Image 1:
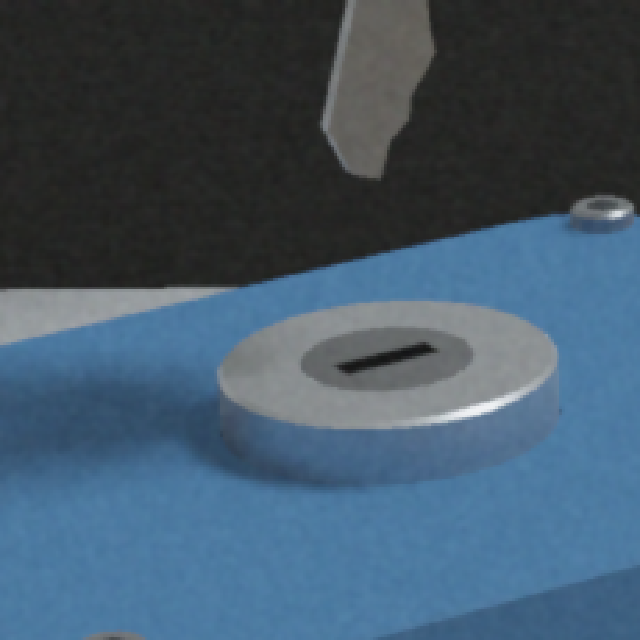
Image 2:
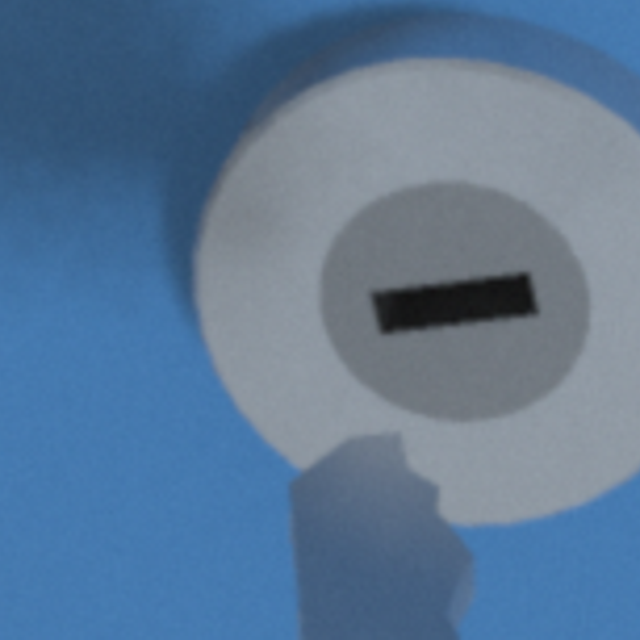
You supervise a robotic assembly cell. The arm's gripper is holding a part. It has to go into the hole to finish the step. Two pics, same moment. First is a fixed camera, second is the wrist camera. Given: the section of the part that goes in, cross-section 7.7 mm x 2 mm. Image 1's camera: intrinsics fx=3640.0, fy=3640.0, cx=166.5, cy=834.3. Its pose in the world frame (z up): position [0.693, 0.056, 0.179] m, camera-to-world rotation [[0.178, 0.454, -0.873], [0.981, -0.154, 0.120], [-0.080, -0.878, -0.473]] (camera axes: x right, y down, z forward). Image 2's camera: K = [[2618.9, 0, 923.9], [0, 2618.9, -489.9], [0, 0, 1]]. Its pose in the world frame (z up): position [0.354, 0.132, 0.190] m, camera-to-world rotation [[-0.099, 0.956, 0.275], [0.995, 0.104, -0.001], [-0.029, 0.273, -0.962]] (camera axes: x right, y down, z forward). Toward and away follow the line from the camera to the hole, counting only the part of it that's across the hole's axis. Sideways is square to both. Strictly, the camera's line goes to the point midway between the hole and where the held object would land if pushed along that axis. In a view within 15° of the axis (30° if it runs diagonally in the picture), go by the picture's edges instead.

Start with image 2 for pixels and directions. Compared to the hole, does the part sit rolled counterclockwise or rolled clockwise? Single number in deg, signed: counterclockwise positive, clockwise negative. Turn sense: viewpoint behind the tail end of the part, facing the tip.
-11

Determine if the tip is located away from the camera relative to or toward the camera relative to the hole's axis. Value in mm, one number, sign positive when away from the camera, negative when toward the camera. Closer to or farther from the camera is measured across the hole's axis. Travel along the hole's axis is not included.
-1.4

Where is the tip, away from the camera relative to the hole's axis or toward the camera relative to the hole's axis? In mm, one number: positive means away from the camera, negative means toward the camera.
-1.4

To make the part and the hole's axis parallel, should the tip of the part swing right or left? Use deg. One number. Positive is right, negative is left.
+15

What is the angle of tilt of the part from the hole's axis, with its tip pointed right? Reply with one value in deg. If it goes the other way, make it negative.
-15

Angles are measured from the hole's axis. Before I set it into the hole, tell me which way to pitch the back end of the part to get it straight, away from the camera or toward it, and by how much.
Away from the camera by 10°

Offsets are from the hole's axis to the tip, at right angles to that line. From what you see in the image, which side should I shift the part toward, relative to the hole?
The right

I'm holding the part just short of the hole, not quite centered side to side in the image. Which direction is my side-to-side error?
Leftward.
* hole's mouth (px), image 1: x=386, y=358
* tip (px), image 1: x=363, y=174
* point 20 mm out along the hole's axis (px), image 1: x=372, y=111
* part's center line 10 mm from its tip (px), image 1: x=391, y=45
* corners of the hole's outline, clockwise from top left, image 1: x=332, y=365, x=425, y=342, x=440, y=352, x=347, y=375
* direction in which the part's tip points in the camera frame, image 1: [-0.19, 0.92, 0.33]
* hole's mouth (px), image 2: x=454, y=302
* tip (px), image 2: x=375, y=454
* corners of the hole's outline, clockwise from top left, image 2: x=369, y=291, x=530, y=271, x=539, y=314, x=380, y=334
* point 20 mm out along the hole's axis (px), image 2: x=360, y=567
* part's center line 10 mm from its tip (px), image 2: x=393, y=585
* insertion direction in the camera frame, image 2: [0.03, -0.27, 0.96]
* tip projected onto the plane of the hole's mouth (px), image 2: x=442, y=273
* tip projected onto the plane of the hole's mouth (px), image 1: x=373, y=353
